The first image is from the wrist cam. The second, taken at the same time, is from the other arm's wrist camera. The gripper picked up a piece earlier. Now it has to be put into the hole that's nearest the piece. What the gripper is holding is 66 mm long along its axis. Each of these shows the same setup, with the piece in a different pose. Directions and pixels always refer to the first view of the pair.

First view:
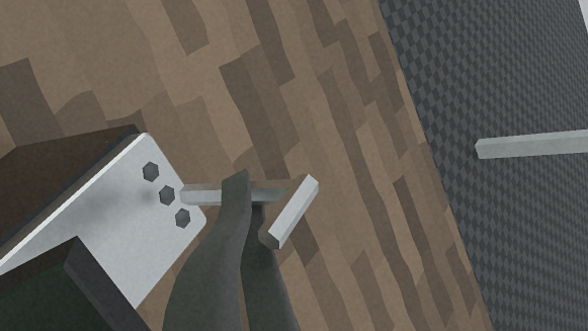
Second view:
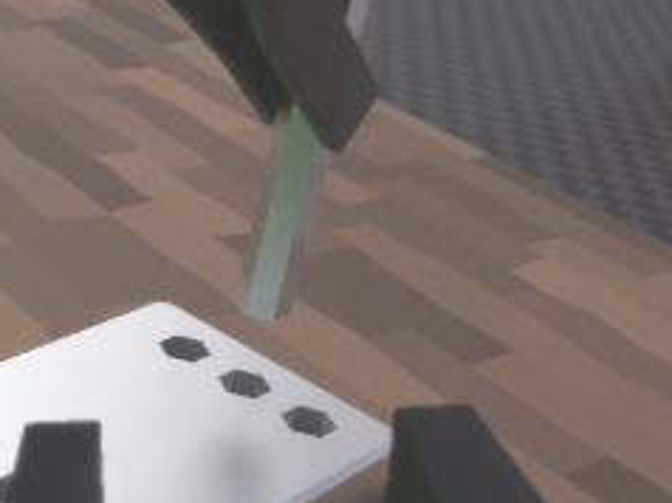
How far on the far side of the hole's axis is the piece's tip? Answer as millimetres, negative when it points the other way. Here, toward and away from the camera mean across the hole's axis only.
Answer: 0.0
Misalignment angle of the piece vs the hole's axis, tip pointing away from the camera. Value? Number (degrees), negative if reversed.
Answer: 0

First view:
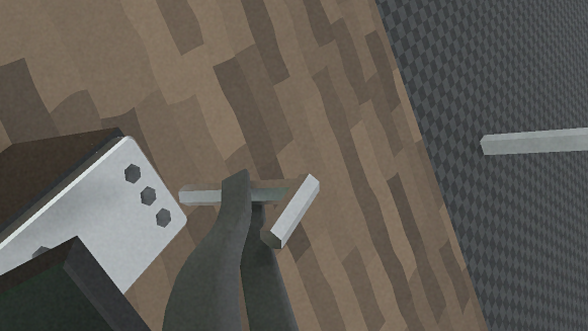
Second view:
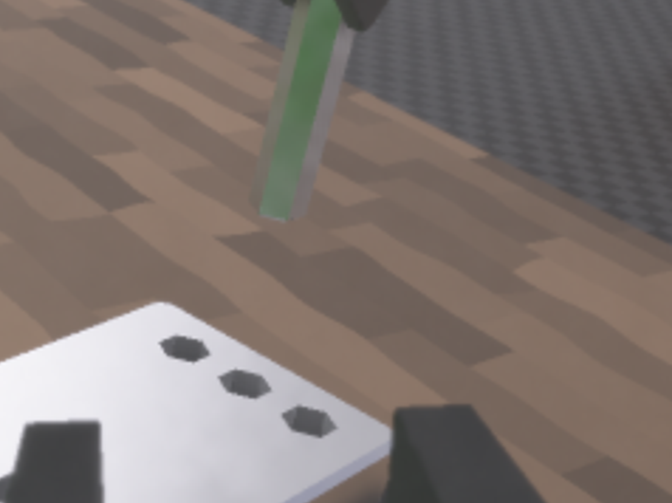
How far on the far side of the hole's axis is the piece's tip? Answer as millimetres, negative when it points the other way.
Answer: -1.2
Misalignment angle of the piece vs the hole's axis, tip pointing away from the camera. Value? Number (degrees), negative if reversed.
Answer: -2
